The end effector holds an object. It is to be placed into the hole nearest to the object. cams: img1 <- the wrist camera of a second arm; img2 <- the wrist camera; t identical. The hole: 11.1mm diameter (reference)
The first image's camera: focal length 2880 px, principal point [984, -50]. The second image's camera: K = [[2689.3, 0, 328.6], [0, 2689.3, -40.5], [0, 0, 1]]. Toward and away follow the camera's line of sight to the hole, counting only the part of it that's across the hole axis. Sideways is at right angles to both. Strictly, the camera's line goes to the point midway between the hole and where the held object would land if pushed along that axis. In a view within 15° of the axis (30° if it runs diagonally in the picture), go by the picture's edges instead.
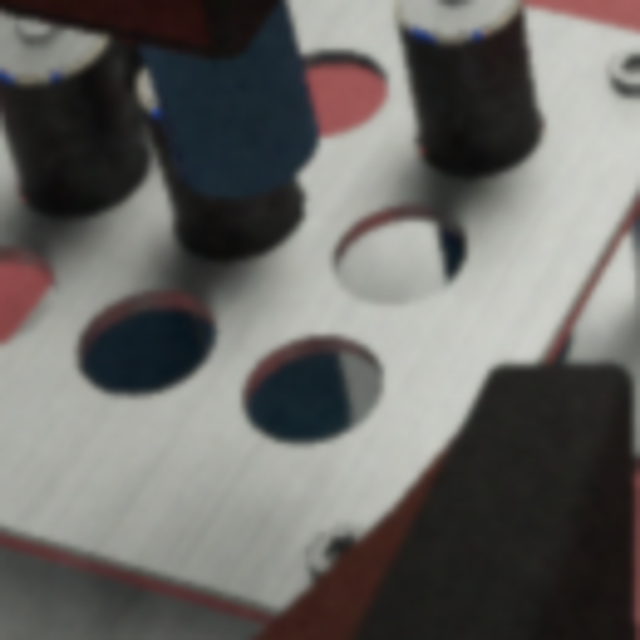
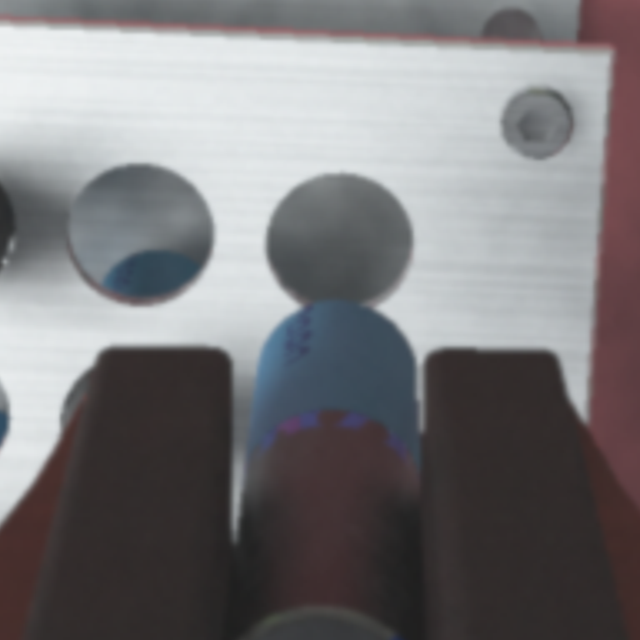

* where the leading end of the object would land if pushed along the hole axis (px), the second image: [337, 253]
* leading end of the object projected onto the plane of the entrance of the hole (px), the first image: [306, 385]
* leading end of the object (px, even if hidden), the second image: [337, 374]
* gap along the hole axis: 26.4 mm
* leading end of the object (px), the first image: [248, 150]
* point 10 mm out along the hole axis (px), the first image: [292, 304]
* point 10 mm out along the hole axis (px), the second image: [340, 286]

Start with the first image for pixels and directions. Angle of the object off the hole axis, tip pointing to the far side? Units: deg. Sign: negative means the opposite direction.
-2
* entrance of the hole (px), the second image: [339, 244]
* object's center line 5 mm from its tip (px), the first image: [235, 99]
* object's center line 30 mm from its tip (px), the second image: [327, 581]

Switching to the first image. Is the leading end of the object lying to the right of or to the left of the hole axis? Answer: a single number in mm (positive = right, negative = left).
-0.4
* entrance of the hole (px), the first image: [313, 388]
